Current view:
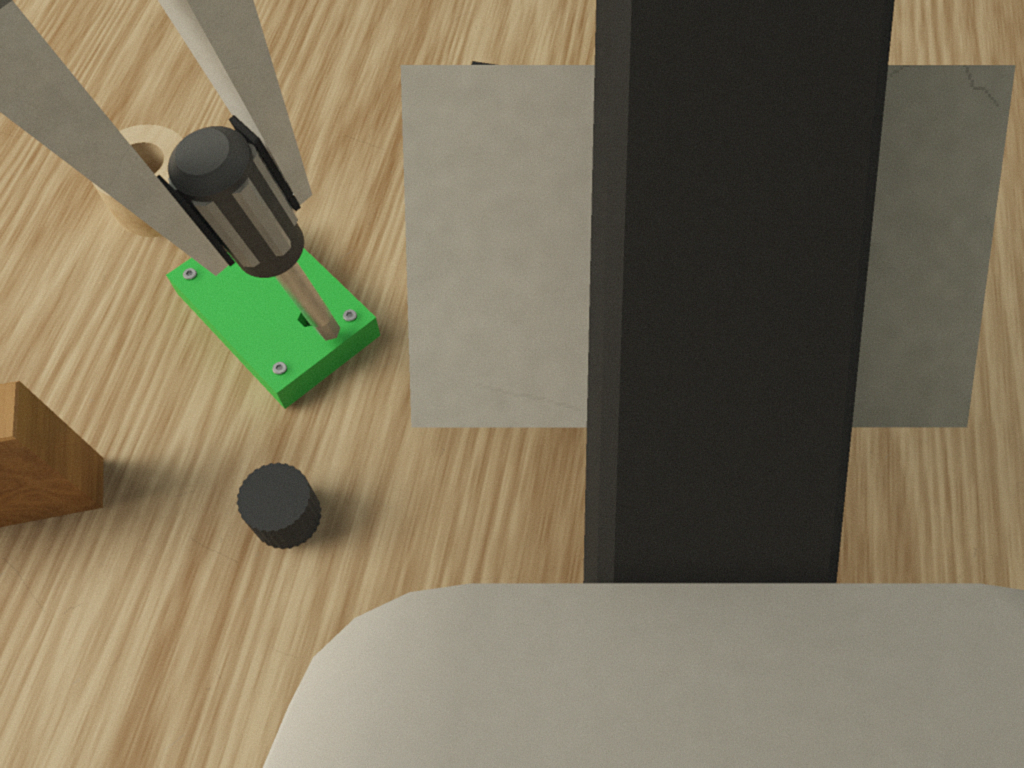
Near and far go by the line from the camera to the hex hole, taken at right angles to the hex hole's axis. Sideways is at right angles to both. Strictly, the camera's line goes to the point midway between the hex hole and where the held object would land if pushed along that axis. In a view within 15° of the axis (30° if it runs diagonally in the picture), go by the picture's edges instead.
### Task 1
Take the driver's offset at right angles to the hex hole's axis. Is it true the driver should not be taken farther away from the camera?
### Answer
No
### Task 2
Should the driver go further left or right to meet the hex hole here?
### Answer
left
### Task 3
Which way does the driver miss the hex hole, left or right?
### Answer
right
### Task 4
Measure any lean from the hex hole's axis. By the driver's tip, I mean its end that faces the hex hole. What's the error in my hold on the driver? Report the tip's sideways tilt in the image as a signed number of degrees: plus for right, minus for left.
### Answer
8°
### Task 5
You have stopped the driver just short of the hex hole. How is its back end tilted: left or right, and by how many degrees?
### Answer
Left, 8°
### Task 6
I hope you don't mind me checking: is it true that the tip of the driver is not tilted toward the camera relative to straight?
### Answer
Yes
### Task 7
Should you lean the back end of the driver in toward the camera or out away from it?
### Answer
away
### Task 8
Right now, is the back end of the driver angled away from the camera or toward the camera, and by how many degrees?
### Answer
Toward the camera, 3 degrees
